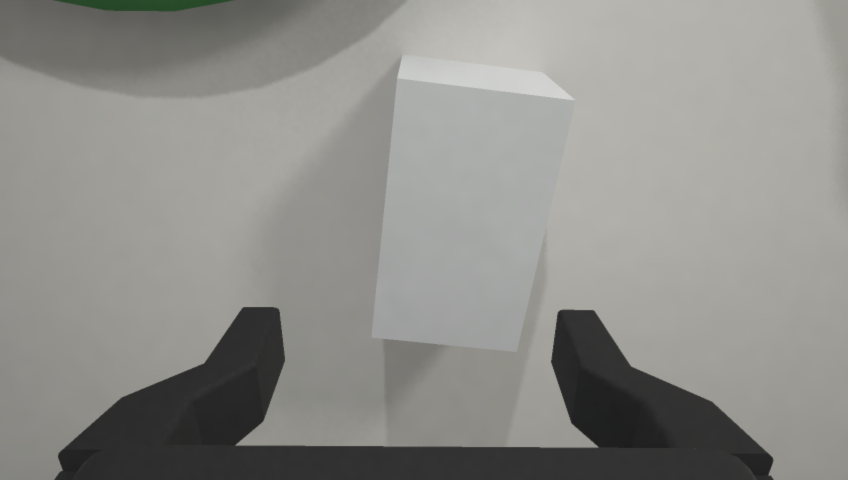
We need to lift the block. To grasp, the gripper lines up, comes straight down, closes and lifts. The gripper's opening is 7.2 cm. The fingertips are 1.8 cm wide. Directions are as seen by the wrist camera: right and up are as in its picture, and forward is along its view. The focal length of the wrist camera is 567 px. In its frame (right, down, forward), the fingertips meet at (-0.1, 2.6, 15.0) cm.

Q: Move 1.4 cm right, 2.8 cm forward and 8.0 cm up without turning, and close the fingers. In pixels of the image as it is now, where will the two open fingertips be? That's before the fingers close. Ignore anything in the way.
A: (348, 64) and (578, 67)

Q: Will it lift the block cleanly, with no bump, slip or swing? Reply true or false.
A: true
